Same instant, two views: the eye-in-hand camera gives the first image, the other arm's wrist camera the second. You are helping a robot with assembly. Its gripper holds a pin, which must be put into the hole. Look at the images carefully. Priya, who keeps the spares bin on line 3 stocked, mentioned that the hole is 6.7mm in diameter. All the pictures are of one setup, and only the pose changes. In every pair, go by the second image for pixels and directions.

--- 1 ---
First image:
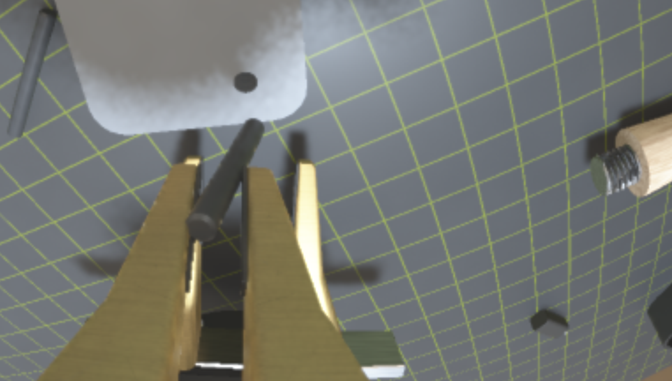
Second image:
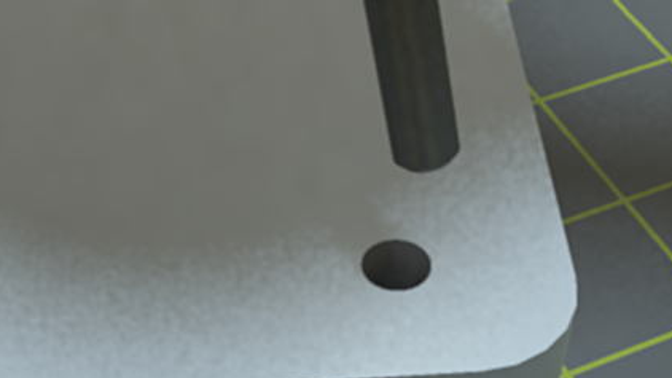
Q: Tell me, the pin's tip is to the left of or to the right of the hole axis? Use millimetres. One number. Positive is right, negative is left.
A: 2.1
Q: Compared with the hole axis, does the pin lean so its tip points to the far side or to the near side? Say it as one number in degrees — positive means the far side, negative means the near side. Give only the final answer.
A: -14.0
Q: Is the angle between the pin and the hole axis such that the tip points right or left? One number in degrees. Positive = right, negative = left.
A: 12.3
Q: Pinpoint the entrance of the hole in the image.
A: (396, 265)
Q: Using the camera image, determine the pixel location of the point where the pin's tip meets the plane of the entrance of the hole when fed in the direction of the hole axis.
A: (417, 294)
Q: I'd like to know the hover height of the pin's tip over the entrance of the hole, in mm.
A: 16.1 mm

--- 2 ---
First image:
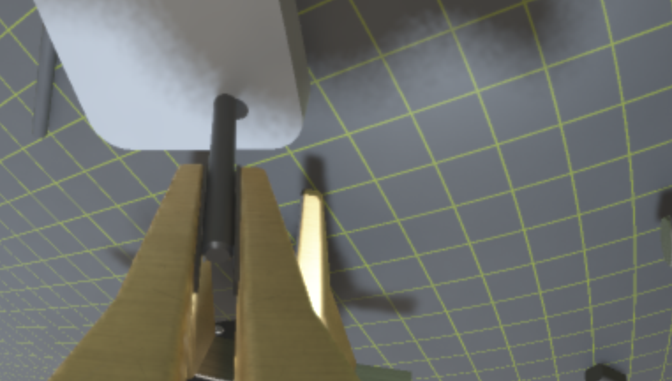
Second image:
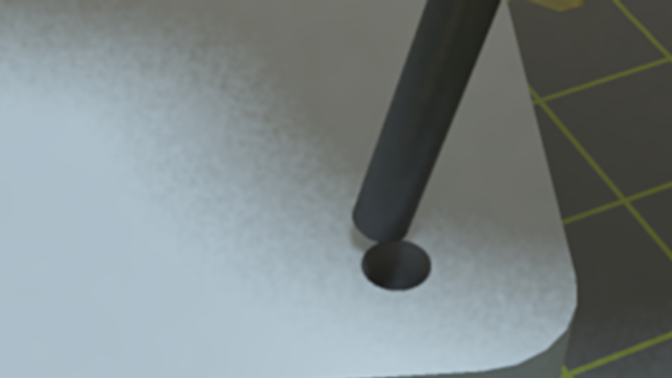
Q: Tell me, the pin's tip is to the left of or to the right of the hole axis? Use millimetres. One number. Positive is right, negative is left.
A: -1.9
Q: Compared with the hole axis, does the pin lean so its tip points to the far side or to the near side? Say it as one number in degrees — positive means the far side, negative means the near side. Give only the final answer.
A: -3.6
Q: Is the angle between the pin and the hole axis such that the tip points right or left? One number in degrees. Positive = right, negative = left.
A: -14.5
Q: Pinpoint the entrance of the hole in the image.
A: (396, 265)
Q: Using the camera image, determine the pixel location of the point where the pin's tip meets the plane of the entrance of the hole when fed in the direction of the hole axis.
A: (377, 239)
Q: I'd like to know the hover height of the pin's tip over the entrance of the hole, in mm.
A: 1.6 mm
